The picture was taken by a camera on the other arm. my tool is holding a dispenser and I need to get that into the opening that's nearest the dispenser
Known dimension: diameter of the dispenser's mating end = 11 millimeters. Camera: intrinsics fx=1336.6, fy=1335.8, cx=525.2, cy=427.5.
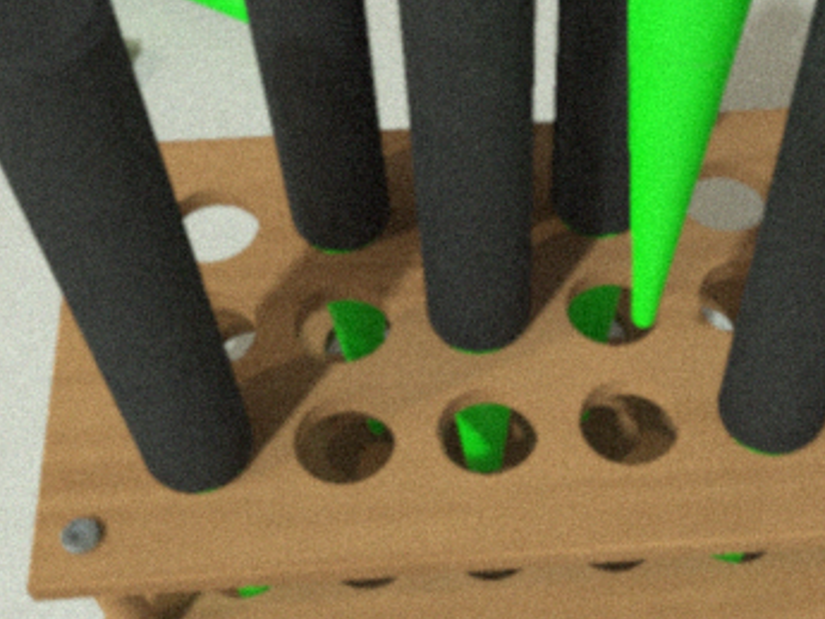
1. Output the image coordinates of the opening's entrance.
(629, 421)

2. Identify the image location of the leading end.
(643, 317)

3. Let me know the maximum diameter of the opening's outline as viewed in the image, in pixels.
102 px

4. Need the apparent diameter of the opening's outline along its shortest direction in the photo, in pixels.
86 px

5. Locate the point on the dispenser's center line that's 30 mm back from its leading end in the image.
(674, 102)

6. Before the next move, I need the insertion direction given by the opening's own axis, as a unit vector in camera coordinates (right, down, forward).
[-0.01, 0.51, 0.86]

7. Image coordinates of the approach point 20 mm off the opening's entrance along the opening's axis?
(644, 318)

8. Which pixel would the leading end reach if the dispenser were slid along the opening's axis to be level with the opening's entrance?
(629, 418)

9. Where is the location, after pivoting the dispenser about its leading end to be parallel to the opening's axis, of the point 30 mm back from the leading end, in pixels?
(674, 103)

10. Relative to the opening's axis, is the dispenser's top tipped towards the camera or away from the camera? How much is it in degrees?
0 degrees

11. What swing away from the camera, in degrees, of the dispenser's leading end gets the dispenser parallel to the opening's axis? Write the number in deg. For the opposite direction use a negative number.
0

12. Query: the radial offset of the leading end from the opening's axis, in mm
0.3 mm
